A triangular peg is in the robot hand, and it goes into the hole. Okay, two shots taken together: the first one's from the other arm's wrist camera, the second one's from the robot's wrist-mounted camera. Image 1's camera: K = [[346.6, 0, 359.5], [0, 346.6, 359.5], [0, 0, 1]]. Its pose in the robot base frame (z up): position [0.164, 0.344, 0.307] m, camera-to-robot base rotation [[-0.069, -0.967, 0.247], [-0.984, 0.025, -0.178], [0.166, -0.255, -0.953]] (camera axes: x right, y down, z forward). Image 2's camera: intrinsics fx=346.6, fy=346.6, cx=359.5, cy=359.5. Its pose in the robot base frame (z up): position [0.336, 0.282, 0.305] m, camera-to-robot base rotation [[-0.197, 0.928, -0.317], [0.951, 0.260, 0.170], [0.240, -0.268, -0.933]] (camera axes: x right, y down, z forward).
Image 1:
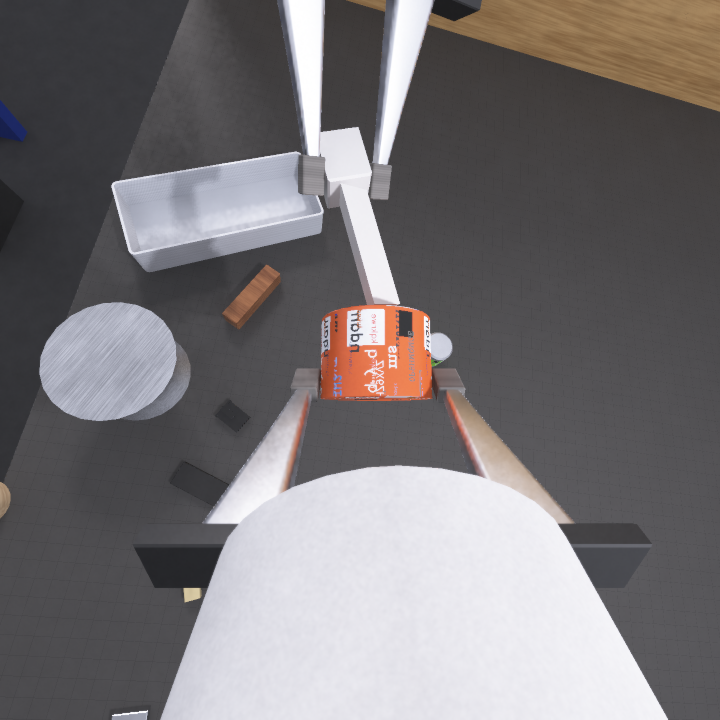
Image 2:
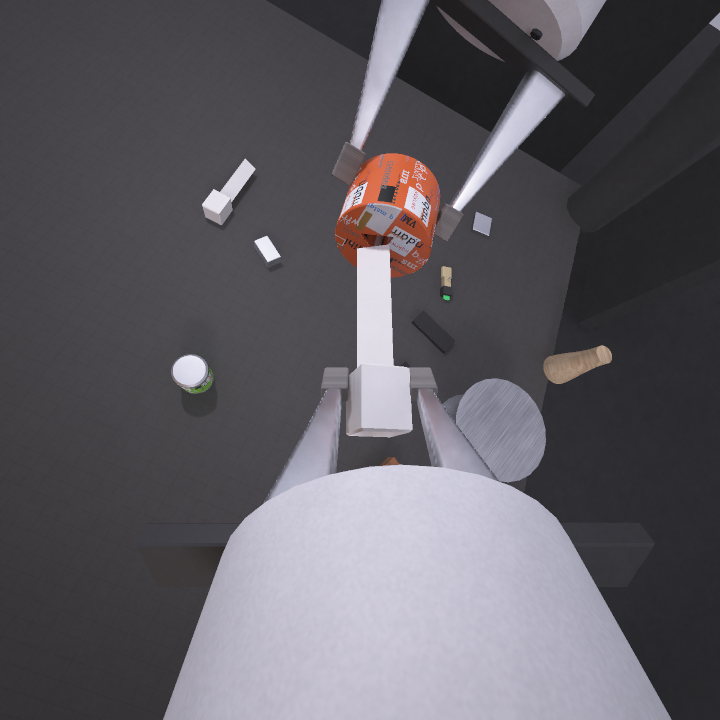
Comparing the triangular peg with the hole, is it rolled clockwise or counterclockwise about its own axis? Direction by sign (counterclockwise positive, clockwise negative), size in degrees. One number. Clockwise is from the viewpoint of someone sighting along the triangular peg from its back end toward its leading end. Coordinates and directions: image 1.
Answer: 6
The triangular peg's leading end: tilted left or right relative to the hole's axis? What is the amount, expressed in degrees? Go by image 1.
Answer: right, 15 degrees
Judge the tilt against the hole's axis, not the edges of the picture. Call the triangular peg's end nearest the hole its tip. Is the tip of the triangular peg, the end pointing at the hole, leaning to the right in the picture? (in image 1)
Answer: Yes
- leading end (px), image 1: [381, 307]
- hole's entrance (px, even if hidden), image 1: [381, 321]
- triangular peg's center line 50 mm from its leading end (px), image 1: [355, 215]
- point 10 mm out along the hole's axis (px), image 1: [381, 300]
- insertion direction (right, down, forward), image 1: [0.00, 0.99, -0.16]
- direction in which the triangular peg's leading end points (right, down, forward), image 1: [0.25, 0.95, -0.17]
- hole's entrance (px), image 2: [377, 242]
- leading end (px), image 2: [374, 252]
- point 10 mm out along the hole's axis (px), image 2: [373, 257]
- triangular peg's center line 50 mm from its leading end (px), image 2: [376, 344]
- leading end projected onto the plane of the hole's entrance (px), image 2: [377, 242]
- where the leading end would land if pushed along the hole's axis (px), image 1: [381, 321]
